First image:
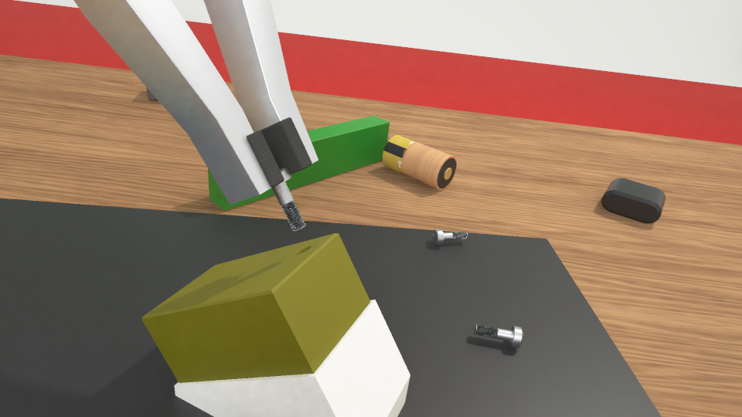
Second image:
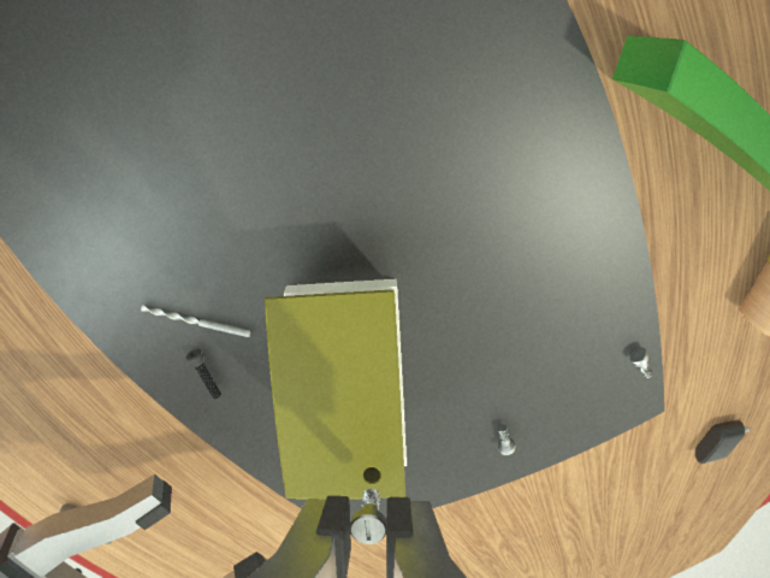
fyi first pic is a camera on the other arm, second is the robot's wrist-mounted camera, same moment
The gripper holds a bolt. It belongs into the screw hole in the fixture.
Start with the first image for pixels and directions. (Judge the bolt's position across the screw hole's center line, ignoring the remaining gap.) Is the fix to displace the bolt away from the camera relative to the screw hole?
Yes
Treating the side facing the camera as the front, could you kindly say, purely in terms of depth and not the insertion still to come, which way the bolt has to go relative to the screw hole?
Toward the back
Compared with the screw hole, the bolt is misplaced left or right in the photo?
Right
